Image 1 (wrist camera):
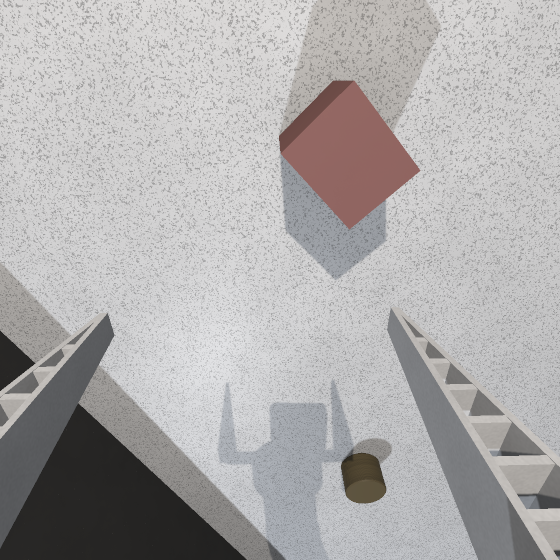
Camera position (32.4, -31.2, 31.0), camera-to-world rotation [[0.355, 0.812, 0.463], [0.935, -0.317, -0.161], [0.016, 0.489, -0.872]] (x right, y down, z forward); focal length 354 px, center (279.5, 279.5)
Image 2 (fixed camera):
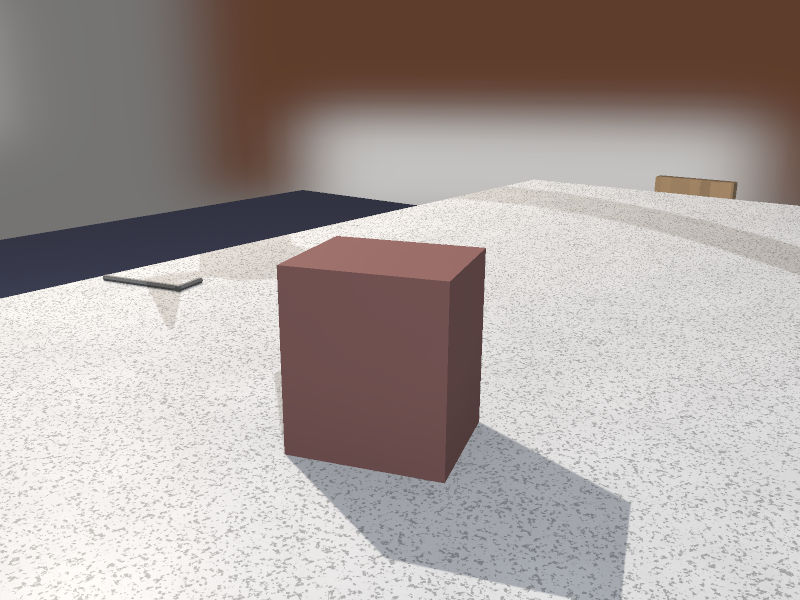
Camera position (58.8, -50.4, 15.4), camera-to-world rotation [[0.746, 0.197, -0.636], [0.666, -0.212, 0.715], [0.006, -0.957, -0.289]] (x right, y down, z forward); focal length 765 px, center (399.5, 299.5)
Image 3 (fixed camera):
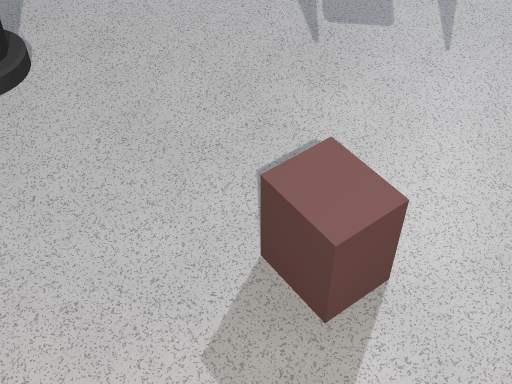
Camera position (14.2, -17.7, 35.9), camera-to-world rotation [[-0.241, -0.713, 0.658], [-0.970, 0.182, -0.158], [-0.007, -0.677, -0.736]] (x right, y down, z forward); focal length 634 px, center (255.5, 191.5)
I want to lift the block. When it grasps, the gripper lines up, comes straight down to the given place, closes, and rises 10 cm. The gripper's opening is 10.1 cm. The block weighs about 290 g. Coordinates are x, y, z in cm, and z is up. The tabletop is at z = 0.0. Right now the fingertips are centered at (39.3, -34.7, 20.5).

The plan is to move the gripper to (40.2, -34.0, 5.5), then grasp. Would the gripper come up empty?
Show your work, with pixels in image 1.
Open fingertips: (207, 209) and (343, 207)
Their height above the table: 5.5 cm
Way in: a finger hits the block at (353, 225).
Answer: Yes
